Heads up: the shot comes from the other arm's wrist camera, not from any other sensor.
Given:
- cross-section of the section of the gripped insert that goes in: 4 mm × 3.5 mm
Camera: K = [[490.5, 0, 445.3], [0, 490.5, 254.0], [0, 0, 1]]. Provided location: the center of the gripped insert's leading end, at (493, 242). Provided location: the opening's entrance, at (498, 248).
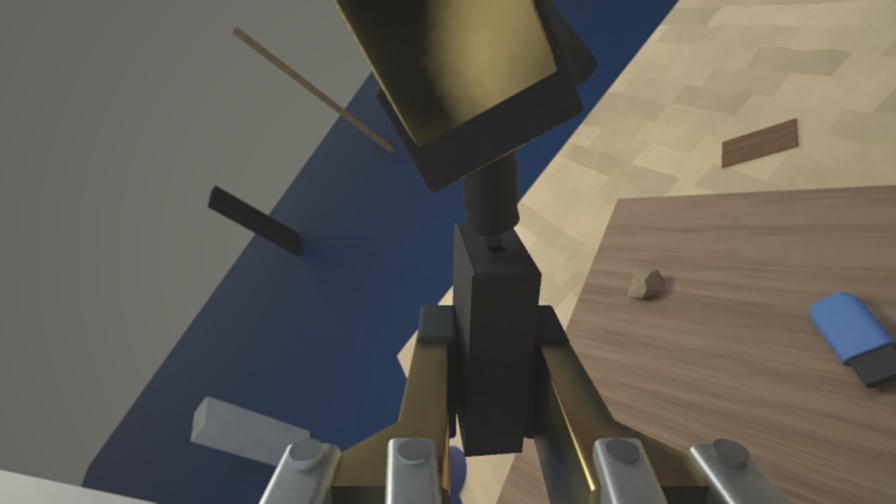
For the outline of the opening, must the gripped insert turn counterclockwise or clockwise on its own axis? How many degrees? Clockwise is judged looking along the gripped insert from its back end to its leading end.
clockwise, 21°

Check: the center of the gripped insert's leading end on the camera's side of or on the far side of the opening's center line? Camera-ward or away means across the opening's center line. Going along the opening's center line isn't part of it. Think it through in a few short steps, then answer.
Leading end at (493, 242), opening at (498, 248)
Gap along the axis ≈ 1.9 mm
Pushed straight in, it lands at (493, 250)
Its miss has a component of 2.4 px towards the camera
Scale that way ≈ 2.0 px/mm
Offset = 2.4 / 2.0 = 1.2 mm
Final answer: camera's side

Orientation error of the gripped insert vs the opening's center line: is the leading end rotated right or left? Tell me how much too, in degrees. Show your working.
Leading end at (493, 242)
10 mm back along its center line: (491, 200)
If it were straight, that would be at (496, 195)
The difference has a component of 5.0 px left
At about 5.14 px/mm, that's 5.0 / 5.14 = 1.0 mm
Its back end leans asin(1.0 / 10) = 6° that way, so its leading end points right
Final answer: right, 6°

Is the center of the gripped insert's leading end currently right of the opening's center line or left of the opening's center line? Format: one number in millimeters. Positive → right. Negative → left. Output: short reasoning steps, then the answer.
Leading end at (493, 242), opening at (498, 248)
Gap along the axis ≈ 1.9 mm
Pushed straight in, it lands at (493, 250)
Its miss has a component of 4.6 px left
Scale that way ≈ 4.82 px/mm
Offset = 4.6 / 4.82 = 1.0 mm
Final answer: -1.0

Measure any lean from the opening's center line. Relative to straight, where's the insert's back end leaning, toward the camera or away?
It's leaning toward the camera.

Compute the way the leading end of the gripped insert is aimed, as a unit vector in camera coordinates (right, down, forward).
[0.11, 0.78, 0.61]

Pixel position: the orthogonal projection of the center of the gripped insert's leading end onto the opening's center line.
(498, 240)
